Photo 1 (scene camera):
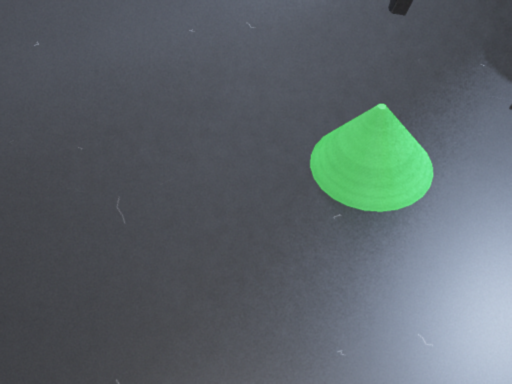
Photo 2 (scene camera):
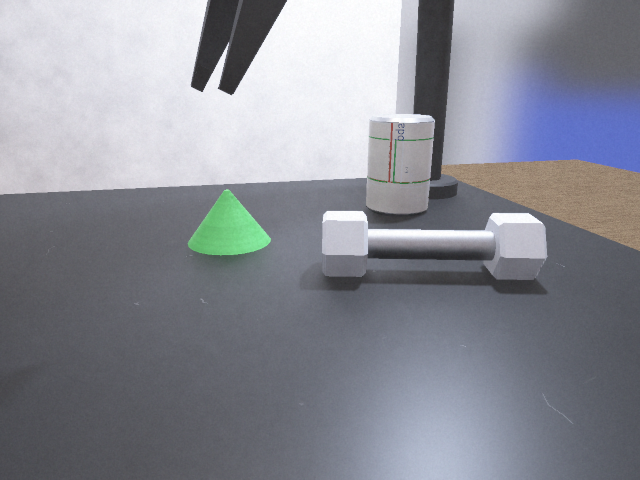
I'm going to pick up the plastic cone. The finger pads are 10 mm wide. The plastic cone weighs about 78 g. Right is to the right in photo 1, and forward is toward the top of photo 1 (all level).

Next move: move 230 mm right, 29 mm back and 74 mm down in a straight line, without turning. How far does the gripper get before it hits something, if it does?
All the way
